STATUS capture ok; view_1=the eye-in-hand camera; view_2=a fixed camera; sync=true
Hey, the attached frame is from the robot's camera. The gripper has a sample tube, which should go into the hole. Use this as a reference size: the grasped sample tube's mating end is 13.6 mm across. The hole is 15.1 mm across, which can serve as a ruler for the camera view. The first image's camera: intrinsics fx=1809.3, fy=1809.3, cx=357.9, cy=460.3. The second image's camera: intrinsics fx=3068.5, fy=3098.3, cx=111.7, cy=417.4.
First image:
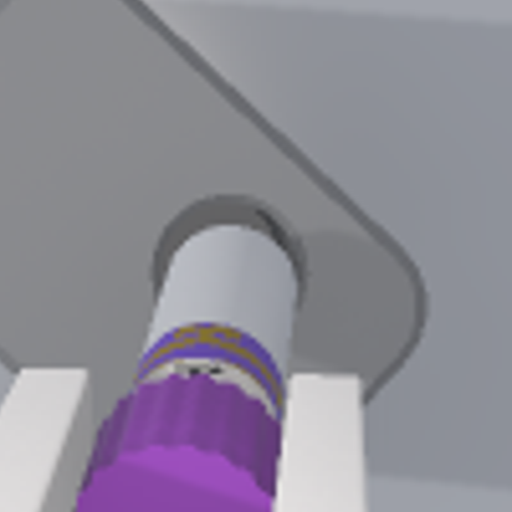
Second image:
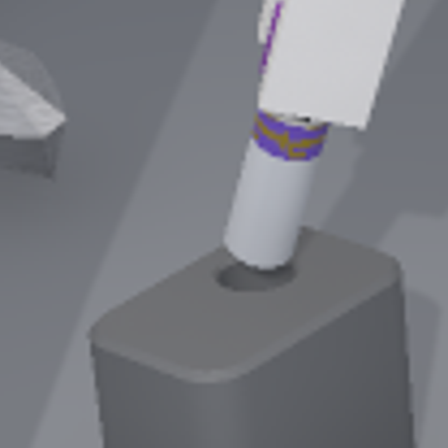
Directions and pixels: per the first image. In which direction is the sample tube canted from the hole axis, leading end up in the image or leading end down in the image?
Up
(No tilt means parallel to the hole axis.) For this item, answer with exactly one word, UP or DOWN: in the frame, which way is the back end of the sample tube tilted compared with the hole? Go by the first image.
DOWN
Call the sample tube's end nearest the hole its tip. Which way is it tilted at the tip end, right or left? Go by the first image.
right
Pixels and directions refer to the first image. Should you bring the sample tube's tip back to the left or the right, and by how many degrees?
The left, 10°
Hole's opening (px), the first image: x=230, y=273
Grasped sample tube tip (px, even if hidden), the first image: x=232, y=283
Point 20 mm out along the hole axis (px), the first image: x=247, y=289
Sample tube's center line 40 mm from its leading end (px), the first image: x=193, y=461
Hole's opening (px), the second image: x=256, y=271
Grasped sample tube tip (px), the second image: x=257, y=249
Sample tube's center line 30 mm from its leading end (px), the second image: x=292, y=122
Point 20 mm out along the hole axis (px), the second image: x=247, y=177
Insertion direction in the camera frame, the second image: [0.11, 0.86, 0.49]
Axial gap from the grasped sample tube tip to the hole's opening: 5 mm
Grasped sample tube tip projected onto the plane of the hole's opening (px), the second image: x=259, y=271
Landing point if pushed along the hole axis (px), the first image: x=228, y=279
